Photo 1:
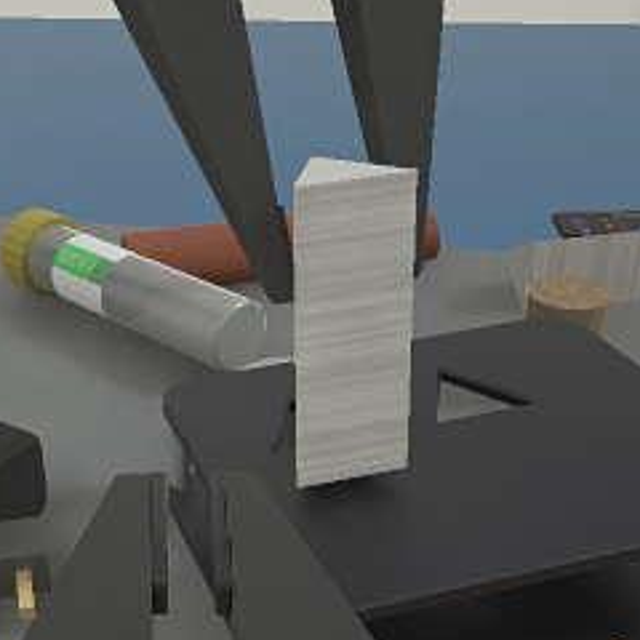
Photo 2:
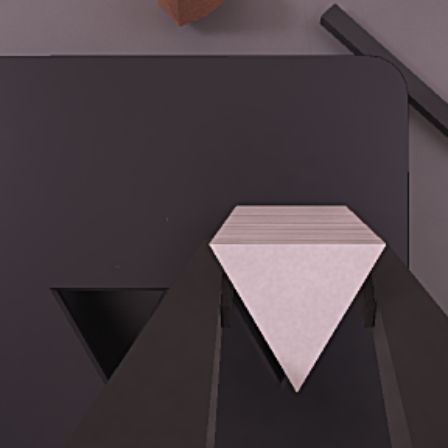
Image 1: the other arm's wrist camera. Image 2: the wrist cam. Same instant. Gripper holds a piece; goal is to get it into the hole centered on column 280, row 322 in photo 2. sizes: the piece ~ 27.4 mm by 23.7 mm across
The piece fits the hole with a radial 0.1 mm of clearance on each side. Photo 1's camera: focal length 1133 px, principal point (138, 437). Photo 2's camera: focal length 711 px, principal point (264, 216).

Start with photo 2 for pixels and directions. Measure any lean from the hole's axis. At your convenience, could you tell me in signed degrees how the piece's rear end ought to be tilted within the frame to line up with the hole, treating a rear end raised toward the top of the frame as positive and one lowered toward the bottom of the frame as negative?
+6°
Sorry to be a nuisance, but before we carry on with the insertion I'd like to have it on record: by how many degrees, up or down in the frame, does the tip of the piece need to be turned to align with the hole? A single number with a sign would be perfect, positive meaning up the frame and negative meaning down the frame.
-6°
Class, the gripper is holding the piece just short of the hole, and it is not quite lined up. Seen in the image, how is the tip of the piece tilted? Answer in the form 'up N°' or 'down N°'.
up 6°
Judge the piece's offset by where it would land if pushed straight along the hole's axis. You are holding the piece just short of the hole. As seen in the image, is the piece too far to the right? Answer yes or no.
Yes
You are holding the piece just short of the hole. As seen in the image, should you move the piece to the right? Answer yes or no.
No
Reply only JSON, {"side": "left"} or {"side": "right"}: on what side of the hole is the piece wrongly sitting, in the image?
{"side": "right"}
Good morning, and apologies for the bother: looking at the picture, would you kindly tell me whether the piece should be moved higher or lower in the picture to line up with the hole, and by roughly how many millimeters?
Lower, by 22.2 mm
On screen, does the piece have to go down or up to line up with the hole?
Down
